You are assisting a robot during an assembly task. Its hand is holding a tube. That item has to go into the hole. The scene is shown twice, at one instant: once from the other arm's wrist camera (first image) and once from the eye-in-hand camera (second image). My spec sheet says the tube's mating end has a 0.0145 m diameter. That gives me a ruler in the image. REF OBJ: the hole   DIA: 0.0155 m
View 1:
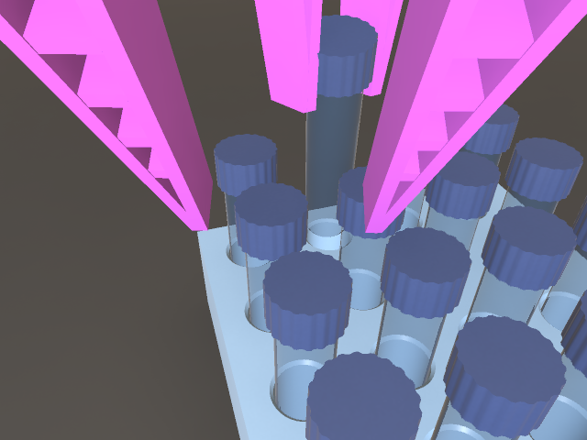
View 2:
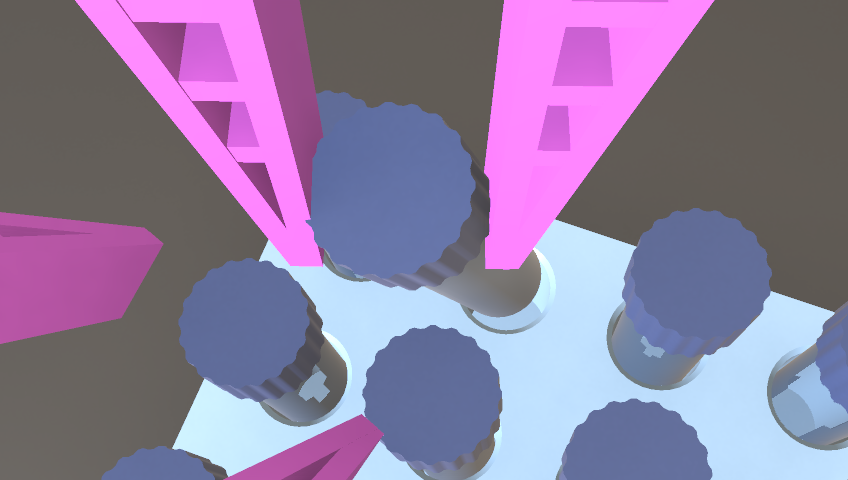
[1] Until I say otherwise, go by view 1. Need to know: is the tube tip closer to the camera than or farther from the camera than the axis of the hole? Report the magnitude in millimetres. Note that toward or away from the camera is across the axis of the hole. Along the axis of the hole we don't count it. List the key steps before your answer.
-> View 1: leading end at (326, 221), hole at (328, 233)
View 2: leading end at (499, 275), hole at (505, 285)
Let g be the gap along the axis, d the offset away from view 1's camera, and s the offset to the right in view 1
s ≈ -0.9 mm
In view 1 it looks 4.0 mm out along the axis: 0.77 g + 0.64 d = 4.0
In view 2 it looks -1.1 mm across the axis (right is positive): 0.7 d + 0.72 s = -1.1
Solving: g = 5.7 mm, d = -0.6 mm
Final answer: 0.6 mm closer

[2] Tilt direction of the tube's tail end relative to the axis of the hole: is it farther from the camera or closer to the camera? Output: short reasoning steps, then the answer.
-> If it were straight, the tube would be seen about 51° from end-on
It's seen about 39° from end-on
Its tail end leans 51 - 39 = 12° closer to the camera, so its leading end points farther from the camera
Final answer: closer
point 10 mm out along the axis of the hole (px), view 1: (329, 211)
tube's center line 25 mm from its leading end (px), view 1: (329, 170)
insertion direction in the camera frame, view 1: [-0.01, 0.79, 0.62]
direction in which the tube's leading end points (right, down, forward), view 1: [0.01, 0.63, 0.78]
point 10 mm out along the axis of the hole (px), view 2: (505, 268)
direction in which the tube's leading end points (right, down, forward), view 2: [0.24, 0.16, 0.96]
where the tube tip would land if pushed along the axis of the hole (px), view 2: (499, 284)
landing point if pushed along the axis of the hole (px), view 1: (325, 234)

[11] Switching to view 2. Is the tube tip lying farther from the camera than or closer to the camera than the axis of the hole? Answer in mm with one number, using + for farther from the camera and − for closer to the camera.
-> +0.2

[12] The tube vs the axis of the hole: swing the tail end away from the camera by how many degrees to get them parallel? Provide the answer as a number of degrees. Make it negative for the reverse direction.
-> +9

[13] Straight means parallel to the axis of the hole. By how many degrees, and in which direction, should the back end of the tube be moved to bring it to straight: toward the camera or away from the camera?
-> 9°, away from the camera
